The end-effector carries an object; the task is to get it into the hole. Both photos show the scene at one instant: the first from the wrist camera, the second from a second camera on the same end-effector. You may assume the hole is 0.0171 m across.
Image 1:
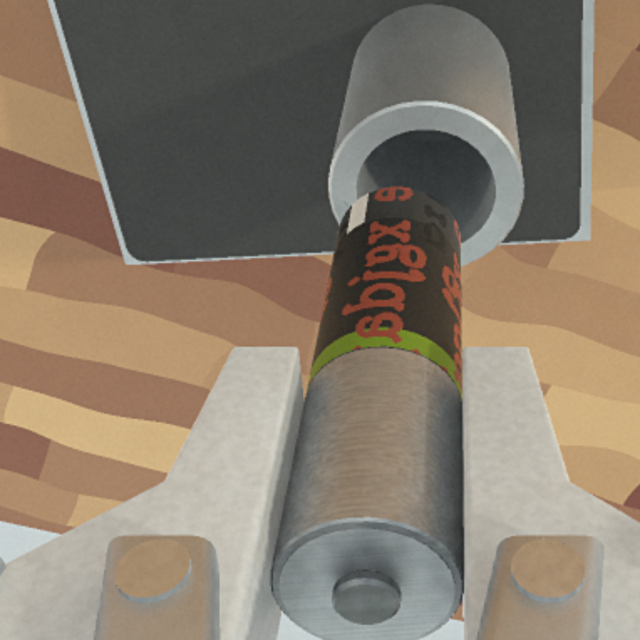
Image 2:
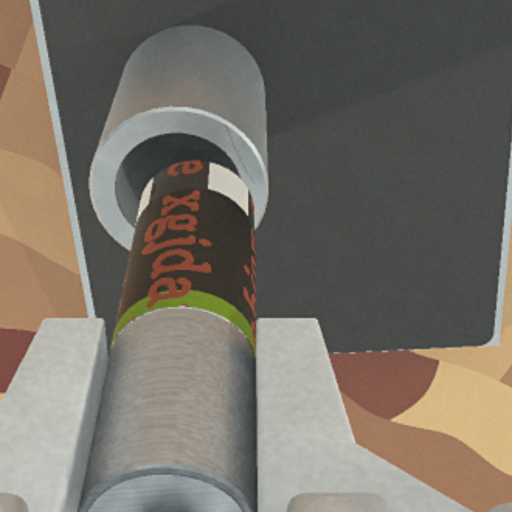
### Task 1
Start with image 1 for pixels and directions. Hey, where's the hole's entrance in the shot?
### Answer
x=426, y=192
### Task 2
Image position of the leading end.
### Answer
x=399, y=239
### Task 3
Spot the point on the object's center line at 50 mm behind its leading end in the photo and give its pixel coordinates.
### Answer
x=367, y=590
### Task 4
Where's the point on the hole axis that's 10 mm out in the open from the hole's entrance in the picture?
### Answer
x=424, y=236
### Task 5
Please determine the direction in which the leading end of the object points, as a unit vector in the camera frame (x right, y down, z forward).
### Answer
[0.00, -0.53, 0.85]
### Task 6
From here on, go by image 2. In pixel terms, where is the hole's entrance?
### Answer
x=178, y=191
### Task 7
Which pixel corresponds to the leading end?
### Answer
x=197, y=210
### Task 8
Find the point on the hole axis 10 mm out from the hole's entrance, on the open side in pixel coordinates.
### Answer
x=173, y=228
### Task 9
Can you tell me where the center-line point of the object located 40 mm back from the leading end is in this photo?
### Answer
x=175, y=440
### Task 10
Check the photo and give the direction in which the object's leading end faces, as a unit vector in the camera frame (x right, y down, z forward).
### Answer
[0.00, -0.53, 0.85]
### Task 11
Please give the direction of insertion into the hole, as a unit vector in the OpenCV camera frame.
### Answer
[0.00, -0.51, 0.86]
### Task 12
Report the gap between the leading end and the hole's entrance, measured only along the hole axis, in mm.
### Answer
8.1 mm
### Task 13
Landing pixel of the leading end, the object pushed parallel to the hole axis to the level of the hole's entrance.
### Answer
x=200, y=180
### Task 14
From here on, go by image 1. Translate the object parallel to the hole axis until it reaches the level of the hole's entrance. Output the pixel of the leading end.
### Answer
x=402, y=204
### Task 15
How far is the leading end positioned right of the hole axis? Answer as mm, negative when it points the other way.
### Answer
-2.8
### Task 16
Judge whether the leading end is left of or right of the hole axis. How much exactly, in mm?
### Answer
Left, 2.8 mm
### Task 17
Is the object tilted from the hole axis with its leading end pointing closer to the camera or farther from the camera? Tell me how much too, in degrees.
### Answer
Farther, 1°
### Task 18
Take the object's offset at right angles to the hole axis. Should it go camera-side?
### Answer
Yes.
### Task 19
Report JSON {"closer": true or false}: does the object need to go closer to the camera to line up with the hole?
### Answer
{"closer": true}
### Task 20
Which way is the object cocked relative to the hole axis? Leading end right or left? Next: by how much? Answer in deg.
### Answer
0°
